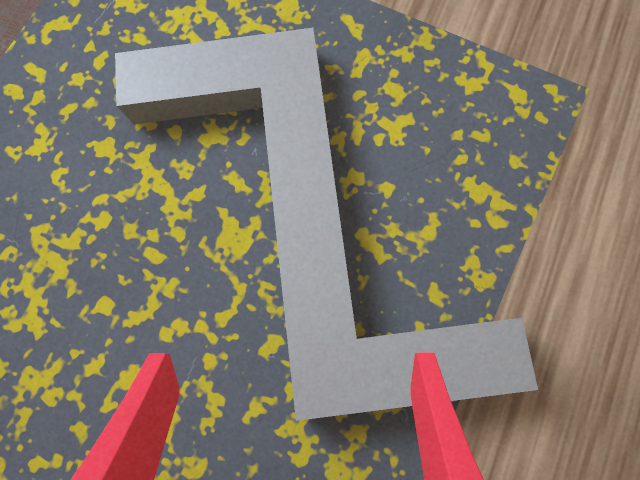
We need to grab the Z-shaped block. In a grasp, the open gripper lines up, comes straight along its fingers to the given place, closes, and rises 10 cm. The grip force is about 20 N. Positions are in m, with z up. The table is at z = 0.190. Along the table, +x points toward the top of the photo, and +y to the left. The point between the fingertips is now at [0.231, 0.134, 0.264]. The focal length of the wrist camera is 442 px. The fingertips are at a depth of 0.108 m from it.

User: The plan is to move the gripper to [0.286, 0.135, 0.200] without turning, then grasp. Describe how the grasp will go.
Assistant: It's held firmly, and lifts cleanly.

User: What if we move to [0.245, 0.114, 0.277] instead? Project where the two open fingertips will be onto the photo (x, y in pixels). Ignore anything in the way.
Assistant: [250, 308] and [513, 307]

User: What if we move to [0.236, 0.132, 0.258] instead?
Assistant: [193, 348] and [417, 347]

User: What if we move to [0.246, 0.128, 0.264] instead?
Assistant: [202, 308] and [434, 307]

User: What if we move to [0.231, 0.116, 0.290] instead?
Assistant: [224, 378] and [539, 378]

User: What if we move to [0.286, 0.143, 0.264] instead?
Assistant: [156, 162] and [369, 159]

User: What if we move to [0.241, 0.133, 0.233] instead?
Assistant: [215, 332] and [398, 331]

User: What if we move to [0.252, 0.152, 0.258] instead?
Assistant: [124, 287] and [339, 286]

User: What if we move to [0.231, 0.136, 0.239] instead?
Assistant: [199, 365] and [393, 365]
